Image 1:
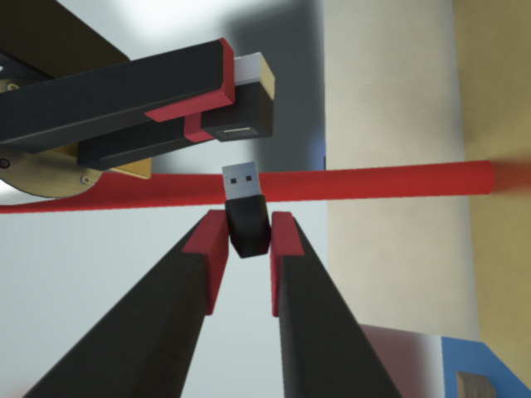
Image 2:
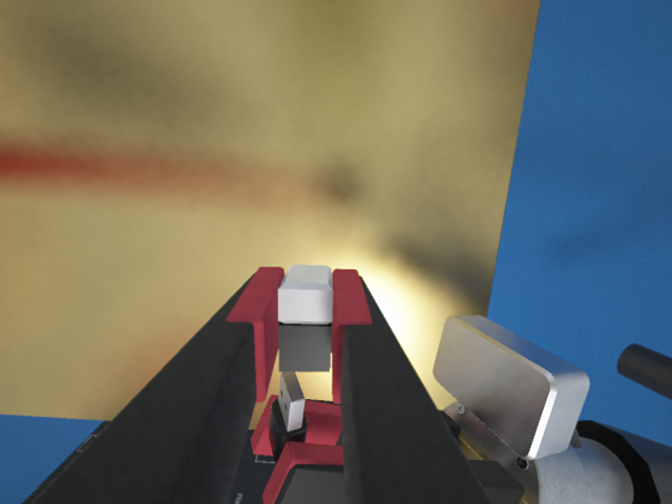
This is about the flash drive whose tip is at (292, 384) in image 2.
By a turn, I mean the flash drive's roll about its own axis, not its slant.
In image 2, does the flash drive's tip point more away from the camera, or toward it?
toward
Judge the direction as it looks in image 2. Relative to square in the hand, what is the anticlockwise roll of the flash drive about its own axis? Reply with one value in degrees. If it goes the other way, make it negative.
0
